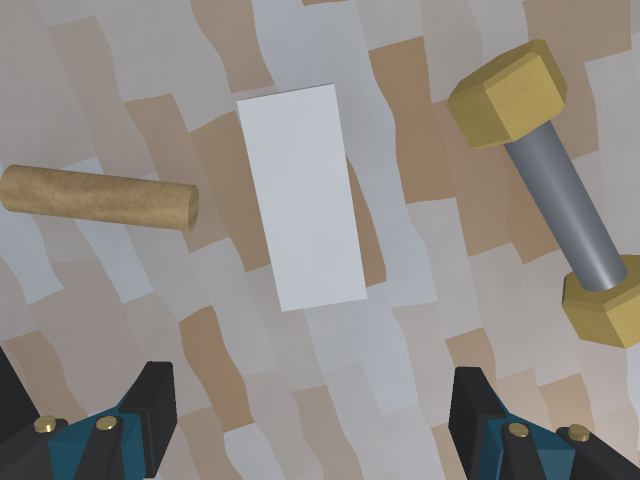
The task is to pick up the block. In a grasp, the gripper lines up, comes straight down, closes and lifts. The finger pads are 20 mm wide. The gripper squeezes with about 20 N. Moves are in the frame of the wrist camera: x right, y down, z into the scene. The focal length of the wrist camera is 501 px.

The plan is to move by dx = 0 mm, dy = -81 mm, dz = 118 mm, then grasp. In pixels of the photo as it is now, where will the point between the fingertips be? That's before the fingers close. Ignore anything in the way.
[316, 180]

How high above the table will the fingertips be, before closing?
7 mm

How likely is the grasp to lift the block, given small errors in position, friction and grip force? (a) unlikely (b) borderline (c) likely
c

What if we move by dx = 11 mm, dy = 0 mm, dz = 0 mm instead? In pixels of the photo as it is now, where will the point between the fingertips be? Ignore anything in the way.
[348, 395]

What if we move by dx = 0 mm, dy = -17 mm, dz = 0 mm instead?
[313, 340]
